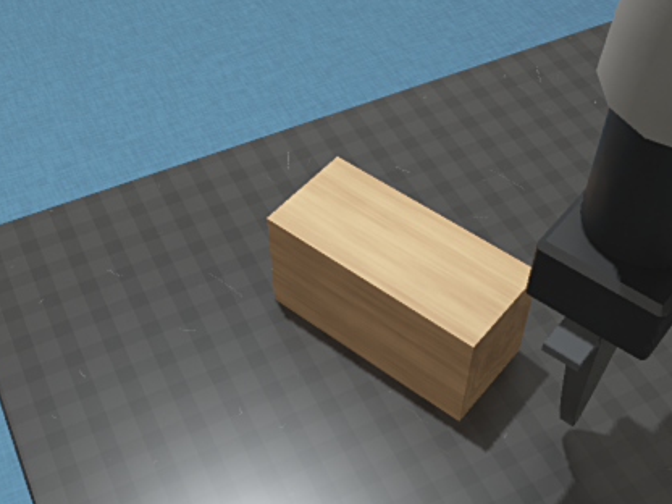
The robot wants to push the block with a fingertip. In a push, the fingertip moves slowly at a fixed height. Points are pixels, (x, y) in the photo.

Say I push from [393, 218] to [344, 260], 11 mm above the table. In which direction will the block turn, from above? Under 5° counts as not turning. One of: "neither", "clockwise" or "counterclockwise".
counterclockwise
